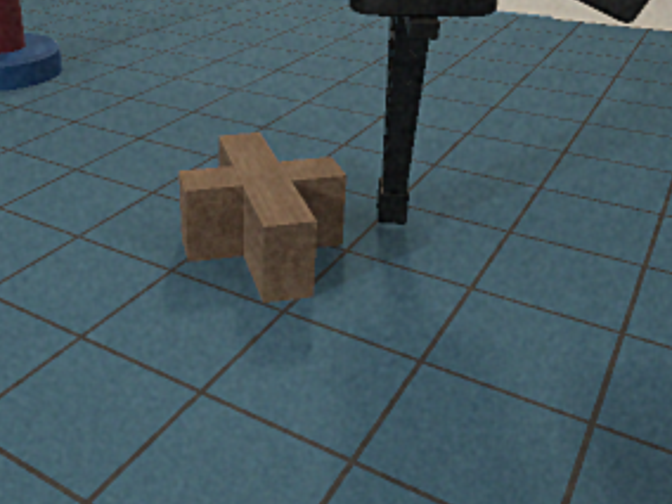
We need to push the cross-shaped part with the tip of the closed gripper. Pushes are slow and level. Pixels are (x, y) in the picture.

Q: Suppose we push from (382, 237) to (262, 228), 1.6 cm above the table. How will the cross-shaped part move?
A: It slides, and turns clockwise by about 25° (seen from above).
